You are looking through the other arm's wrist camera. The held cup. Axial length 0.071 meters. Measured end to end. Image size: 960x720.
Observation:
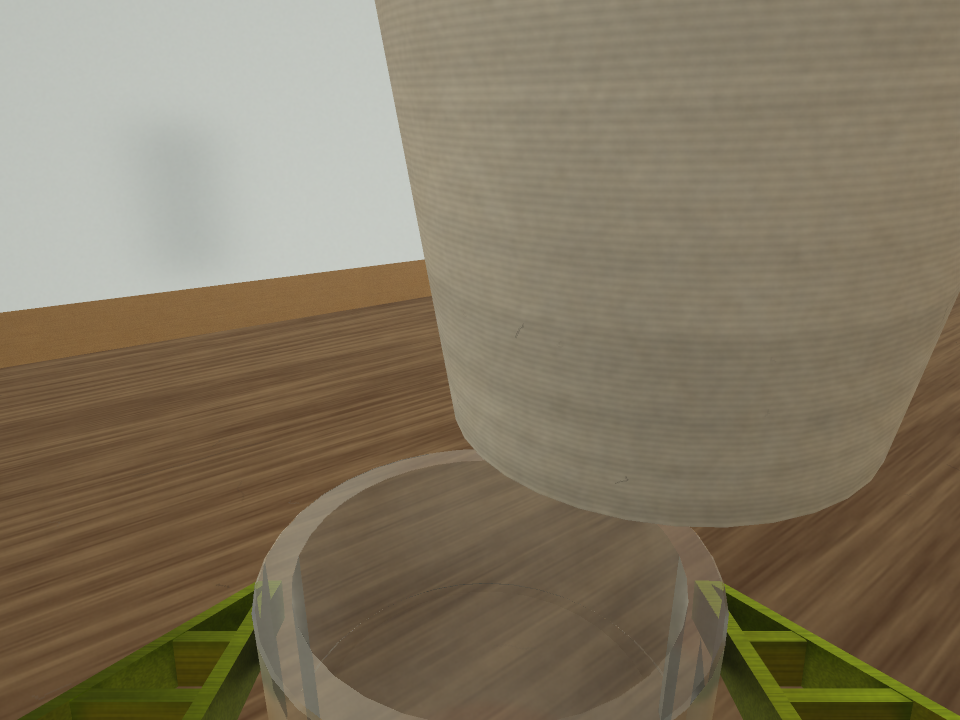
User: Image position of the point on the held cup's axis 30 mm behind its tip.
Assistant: x=677, y=103
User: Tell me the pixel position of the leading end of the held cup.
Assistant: x=653, y=394
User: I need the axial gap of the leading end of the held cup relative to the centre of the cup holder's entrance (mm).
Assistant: 26 mm
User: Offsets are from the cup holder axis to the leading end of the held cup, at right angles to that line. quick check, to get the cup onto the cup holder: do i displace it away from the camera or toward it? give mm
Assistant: away from the camera, 3 mm
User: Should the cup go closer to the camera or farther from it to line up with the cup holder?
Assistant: Farther
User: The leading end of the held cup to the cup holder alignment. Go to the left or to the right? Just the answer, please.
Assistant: left
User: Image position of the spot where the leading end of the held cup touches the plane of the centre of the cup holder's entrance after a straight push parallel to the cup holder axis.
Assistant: x=633, y=583
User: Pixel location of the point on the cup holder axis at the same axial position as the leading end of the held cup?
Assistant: x=490, y=375
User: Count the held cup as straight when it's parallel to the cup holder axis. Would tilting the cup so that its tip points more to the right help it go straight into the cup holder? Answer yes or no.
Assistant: no
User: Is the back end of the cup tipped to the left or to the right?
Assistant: left
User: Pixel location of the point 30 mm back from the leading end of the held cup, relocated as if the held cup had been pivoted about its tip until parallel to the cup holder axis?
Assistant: x=683, y=103
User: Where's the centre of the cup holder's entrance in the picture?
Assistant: x=489, y=555
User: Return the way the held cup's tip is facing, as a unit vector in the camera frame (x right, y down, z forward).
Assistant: [0.04, 0.91, 0.42]
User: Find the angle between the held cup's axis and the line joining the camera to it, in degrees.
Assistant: 62 deg
